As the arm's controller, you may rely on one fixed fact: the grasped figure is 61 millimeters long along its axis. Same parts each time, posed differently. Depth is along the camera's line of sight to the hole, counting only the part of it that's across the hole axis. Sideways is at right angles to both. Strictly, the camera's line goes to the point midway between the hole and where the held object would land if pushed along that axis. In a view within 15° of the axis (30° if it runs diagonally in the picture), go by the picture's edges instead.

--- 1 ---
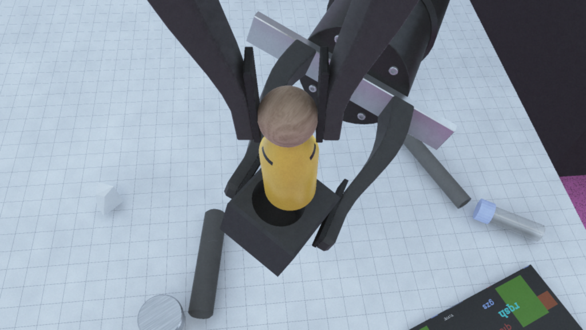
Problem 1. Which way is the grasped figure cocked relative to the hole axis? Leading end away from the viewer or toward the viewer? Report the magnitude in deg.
away, 6°

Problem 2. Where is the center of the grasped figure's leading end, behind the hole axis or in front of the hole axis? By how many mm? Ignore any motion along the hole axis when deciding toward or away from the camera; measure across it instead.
behind, 5 mm

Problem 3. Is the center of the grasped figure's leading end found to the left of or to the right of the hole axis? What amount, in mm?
right, 1 mm

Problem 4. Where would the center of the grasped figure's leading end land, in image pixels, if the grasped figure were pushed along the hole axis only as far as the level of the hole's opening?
(287, 192)

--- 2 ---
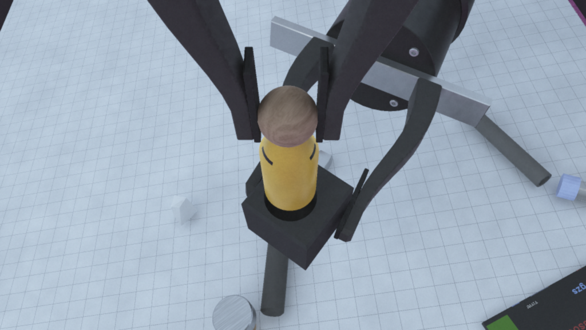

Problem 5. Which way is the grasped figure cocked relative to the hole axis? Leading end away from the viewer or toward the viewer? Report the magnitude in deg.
0°

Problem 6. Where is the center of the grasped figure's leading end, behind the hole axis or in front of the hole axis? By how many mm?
0 mm

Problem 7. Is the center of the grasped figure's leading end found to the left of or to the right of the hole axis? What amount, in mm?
0 mm

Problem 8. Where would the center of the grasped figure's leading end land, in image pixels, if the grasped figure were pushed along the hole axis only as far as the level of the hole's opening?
(290, 196)

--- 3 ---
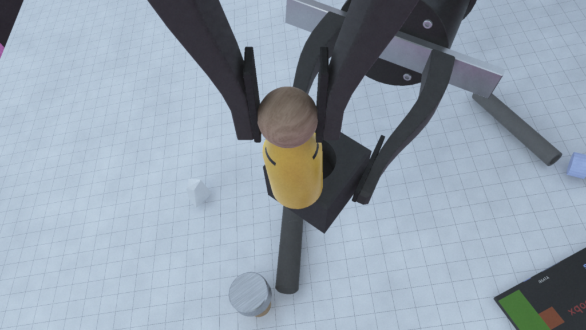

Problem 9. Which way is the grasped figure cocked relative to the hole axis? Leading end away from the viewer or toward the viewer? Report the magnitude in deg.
away, 1°

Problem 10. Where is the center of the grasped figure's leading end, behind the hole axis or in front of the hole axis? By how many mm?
in front, 16 mm

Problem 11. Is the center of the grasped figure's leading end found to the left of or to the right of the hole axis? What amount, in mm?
left, 6 mm

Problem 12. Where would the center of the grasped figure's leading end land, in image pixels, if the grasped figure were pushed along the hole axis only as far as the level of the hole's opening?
(297, 193)

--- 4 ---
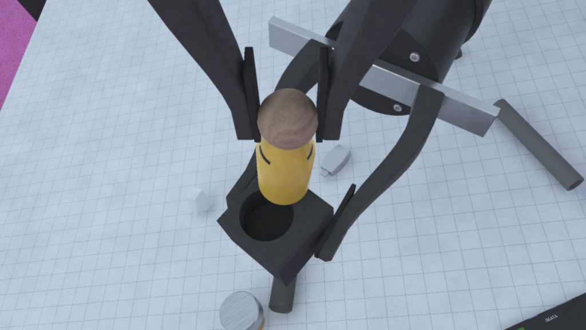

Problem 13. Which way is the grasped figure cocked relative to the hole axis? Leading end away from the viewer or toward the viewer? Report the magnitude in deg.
away, 4°

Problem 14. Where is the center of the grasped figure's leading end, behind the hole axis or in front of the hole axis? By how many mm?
behind, 9 mm

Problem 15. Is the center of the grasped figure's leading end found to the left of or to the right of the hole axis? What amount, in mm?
right, 11 mm

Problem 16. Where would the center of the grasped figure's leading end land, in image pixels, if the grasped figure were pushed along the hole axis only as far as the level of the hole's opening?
(285, 186)

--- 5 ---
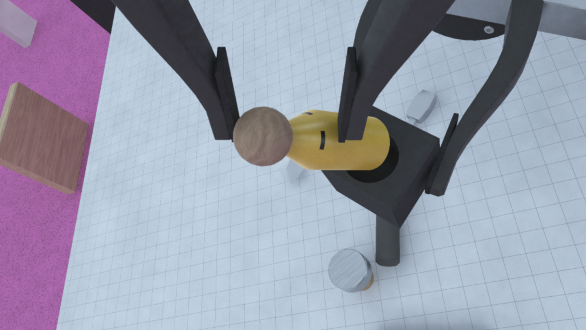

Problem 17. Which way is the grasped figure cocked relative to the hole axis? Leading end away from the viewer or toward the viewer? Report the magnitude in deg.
away, 4°

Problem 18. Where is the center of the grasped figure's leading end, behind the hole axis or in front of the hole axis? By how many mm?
behind, 2 mm

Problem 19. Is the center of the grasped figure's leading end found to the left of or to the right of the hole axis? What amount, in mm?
right, 1 mm

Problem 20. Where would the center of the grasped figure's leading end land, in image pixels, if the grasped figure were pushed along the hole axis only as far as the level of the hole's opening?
(371, 150)

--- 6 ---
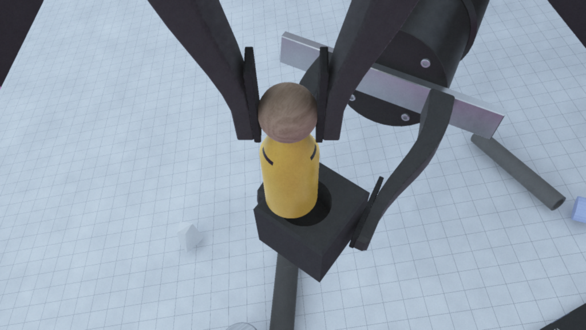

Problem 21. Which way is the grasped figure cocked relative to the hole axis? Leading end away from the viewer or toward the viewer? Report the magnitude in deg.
toward, 1°

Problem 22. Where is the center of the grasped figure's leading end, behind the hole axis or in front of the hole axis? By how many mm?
0 mm

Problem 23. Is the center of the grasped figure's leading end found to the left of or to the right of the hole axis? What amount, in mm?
left, 5 mm

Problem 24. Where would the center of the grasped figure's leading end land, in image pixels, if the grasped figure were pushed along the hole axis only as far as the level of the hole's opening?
(291, 200)

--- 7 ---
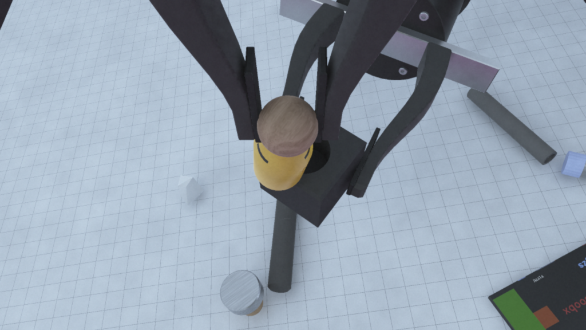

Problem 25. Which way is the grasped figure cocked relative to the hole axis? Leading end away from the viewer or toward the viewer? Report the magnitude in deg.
away, 14°

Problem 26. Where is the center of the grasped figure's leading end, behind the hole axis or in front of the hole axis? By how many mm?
in front, 9 mm

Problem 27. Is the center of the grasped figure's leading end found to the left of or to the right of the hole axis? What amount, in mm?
left, 11 mm

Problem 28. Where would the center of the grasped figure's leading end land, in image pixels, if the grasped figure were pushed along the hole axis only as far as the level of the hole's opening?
(278, 169)

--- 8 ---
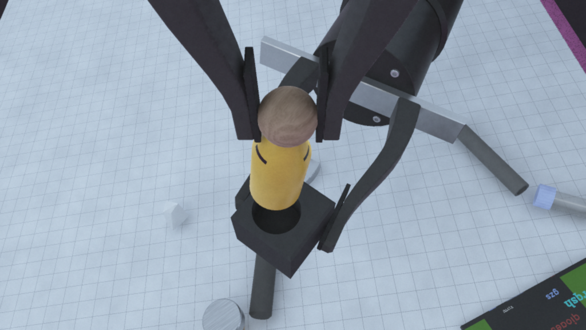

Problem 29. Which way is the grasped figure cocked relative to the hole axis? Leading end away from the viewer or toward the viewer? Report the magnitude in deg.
0°

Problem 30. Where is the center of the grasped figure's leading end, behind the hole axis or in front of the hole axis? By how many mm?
0 mm

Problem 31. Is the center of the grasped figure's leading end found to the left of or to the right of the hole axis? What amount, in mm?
0 mm

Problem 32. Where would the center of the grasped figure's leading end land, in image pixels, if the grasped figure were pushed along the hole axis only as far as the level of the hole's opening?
(276, 210)
